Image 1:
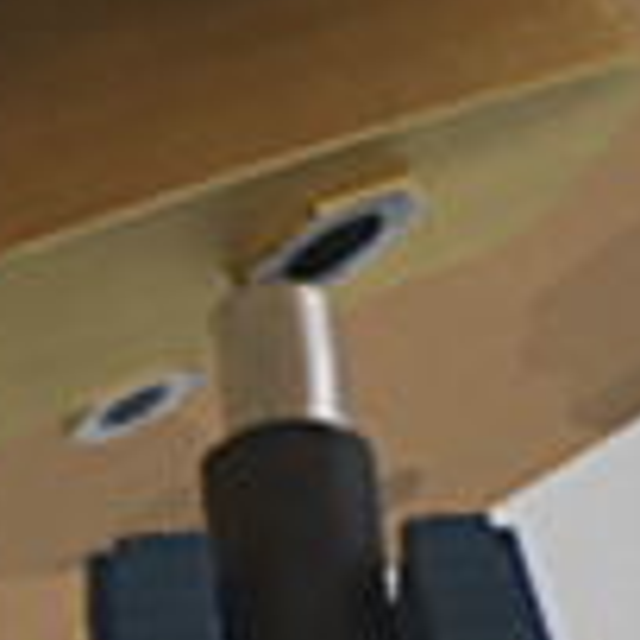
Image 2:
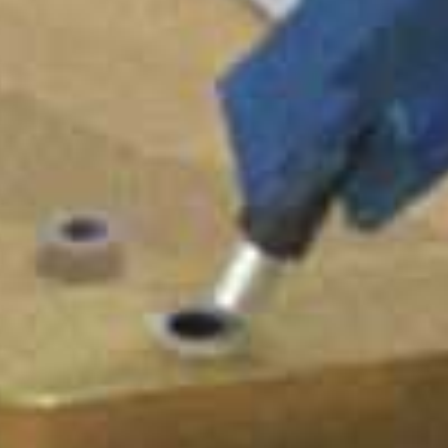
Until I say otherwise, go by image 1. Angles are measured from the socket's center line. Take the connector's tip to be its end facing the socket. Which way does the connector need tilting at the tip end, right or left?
Left

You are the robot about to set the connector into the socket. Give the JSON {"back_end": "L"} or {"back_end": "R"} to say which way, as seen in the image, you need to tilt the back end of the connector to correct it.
{"back_end": "R"}

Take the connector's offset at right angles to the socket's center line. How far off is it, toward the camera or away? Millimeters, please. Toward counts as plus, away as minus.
+3 mm

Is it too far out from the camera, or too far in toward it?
Too far in toward the camera, 3 mm.

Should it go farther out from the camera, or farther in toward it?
Farther out from the camera, 3 mm.

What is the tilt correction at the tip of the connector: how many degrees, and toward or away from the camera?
15° toward the camera

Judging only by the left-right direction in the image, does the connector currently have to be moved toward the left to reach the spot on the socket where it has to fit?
No

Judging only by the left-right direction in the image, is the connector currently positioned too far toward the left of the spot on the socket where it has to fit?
Yes
